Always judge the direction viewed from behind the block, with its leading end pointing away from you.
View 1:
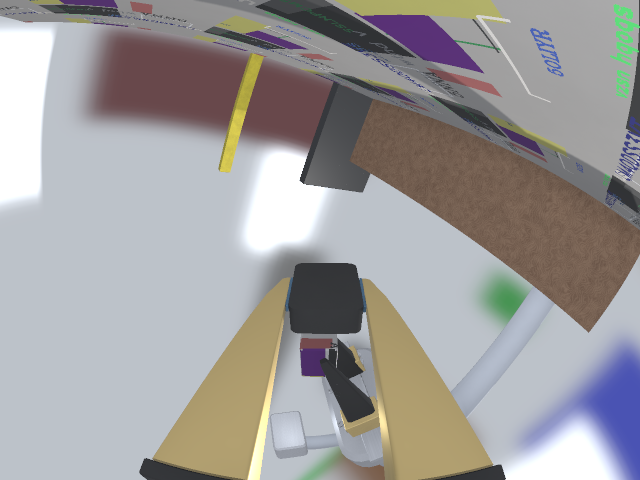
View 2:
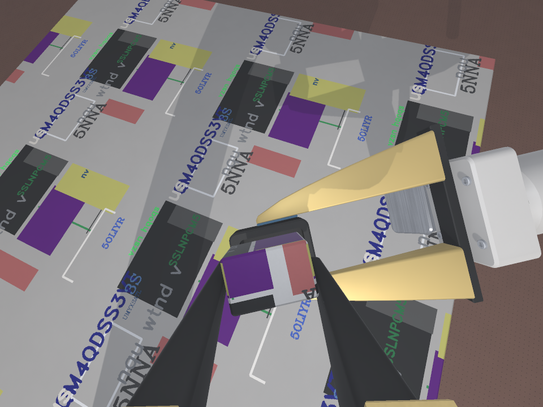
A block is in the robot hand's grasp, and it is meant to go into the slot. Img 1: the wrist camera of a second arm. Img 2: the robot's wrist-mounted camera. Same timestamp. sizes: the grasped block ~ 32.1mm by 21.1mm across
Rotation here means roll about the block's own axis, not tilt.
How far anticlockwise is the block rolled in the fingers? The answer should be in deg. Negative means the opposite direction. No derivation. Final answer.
11
